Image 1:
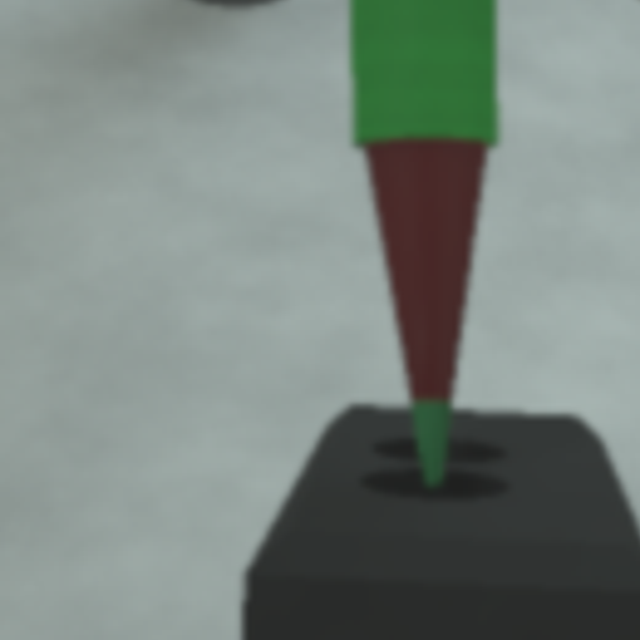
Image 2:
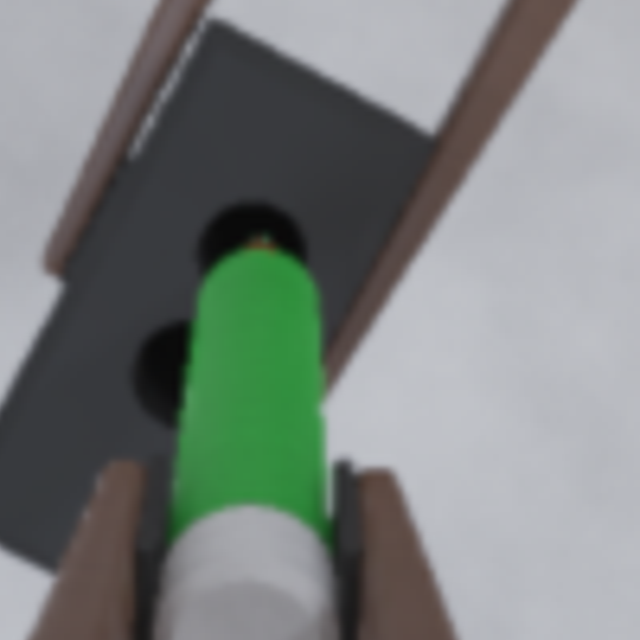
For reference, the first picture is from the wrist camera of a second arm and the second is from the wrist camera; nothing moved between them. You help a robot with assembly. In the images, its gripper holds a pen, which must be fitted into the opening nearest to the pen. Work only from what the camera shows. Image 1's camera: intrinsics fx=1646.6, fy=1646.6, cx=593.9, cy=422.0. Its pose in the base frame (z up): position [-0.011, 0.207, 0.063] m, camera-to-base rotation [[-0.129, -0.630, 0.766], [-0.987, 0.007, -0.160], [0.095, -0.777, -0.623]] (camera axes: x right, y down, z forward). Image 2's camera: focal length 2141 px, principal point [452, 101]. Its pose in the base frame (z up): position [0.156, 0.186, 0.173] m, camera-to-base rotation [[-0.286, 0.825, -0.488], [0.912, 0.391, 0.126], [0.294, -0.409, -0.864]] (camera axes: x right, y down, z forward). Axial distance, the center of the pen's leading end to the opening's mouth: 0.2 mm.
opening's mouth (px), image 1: [435, 483]
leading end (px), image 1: [433, 484]
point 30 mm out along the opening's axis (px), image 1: [456, 41]
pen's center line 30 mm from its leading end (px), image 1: [423, 42]
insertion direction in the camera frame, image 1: [-0.06, 0.99, 0.16]
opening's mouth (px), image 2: [251, 256]
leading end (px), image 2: [260, 242]
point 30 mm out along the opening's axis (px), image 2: [245, 295]
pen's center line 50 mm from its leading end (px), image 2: [254, 408]
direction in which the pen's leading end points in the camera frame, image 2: [-0.08, -0.17, 0.98]
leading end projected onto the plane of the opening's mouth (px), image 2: [260, 241]
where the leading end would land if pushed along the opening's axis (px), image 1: [433, 488]
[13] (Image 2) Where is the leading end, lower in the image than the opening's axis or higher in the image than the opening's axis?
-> higher
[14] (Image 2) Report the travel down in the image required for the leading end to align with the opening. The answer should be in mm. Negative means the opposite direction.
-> 1.3
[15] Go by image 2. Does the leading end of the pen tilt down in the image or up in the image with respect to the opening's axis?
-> up
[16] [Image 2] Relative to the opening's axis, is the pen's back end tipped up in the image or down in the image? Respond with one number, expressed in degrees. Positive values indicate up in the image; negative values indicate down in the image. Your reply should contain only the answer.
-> -8
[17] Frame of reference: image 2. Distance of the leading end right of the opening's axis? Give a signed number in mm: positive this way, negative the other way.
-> 0.8
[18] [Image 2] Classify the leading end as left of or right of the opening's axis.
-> right
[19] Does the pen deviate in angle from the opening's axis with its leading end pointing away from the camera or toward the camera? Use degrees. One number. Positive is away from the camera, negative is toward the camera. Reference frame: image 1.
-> -7
